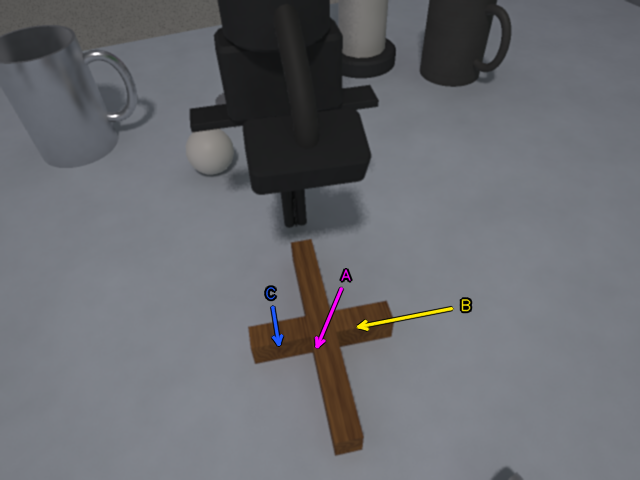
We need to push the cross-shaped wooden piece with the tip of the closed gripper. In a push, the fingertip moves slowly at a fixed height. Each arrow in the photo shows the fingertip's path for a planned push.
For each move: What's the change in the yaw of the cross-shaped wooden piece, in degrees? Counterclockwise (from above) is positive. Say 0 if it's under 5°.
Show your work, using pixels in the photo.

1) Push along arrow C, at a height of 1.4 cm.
Center of mass: [321, 331]
Path: [272, 307] to [278, 344]
Looking along the push, its line passes 3.1 cm right of the center of mass.
Pushing on the right turns it counterclockwise.
Answer: 16
